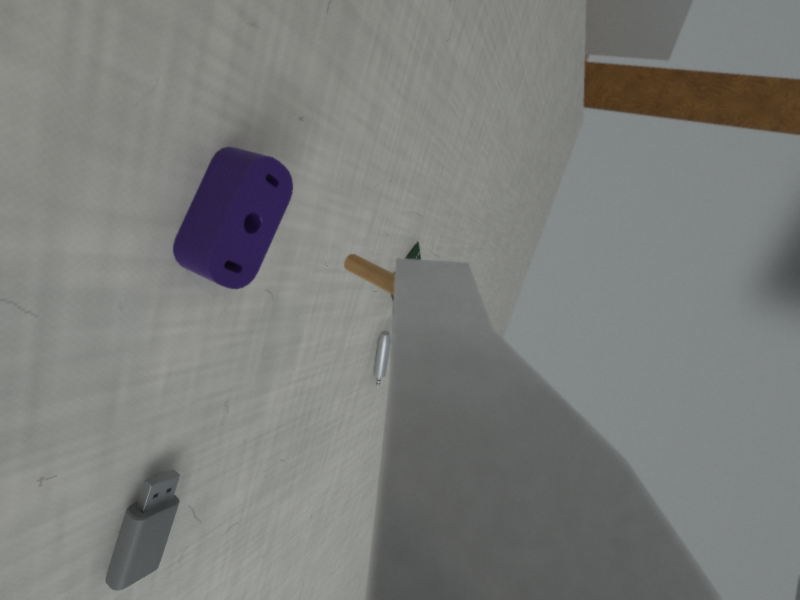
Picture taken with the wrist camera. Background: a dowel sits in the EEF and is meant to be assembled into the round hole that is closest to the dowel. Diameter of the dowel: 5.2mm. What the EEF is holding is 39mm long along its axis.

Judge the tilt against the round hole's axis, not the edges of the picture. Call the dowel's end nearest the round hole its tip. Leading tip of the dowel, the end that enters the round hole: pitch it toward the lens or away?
Toward the lens
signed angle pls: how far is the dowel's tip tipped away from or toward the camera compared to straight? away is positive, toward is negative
+9°
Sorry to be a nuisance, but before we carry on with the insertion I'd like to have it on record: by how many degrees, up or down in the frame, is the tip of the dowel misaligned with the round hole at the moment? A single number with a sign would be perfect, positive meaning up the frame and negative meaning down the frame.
+5°
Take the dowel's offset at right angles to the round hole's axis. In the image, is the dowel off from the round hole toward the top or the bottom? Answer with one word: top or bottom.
bottom
